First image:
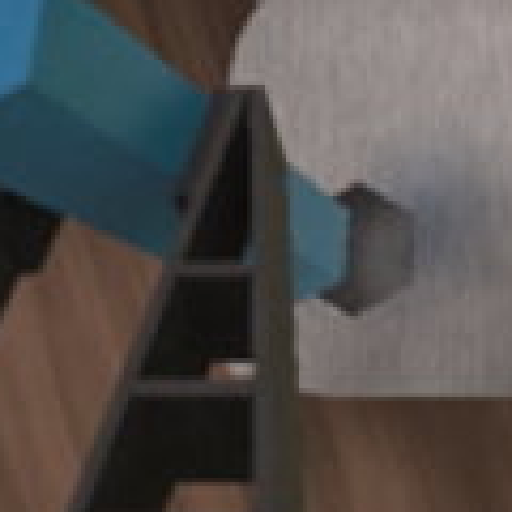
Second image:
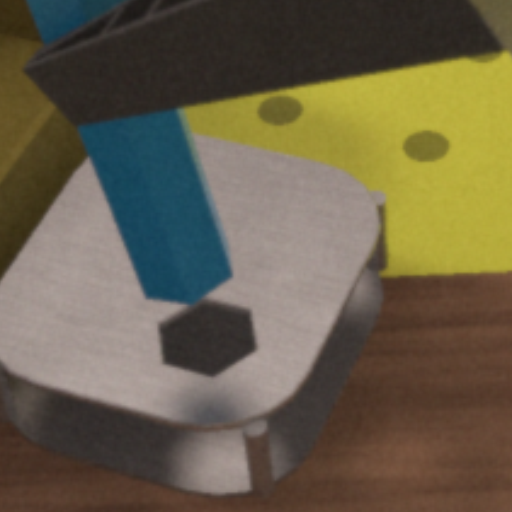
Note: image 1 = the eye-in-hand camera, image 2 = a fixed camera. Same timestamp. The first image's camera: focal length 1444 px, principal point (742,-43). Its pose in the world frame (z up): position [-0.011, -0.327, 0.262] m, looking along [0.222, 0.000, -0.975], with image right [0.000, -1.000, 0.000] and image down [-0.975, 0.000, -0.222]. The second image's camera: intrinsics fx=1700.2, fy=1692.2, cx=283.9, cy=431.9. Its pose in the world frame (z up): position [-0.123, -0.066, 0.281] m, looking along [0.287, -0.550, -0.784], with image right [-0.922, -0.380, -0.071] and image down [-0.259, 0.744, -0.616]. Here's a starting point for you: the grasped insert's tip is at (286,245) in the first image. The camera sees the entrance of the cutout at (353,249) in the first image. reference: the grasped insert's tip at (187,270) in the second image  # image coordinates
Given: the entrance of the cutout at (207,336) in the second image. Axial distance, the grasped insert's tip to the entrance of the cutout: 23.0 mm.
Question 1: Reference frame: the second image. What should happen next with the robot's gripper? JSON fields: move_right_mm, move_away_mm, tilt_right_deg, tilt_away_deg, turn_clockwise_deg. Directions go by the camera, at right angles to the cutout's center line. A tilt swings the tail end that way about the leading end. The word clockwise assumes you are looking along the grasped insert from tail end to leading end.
{"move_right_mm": 1.8, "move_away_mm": 3.2, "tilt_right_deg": 8, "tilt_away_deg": -4, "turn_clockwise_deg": 0}

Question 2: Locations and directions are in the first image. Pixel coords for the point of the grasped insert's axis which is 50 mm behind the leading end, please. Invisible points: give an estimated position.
(155,163)

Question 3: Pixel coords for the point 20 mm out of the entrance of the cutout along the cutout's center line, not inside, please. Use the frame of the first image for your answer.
(317,245)

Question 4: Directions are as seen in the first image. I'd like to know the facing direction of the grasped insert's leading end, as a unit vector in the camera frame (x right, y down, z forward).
[0.01, 0.37, 0.93]

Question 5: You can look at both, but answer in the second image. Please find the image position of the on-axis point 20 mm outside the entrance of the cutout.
(196,267)

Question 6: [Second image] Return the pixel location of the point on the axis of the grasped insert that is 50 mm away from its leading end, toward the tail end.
(110,60)

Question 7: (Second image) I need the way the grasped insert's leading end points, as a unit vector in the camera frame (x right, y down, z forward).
[0.22, 0.64, 0.73]

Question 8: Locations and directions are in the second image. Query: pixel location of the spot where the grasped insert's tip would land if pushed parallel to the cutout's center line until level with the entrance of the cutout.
(200,349)

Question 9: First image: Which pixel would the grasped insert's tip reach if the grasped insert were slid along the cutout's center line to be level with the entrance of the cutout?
(330,249)
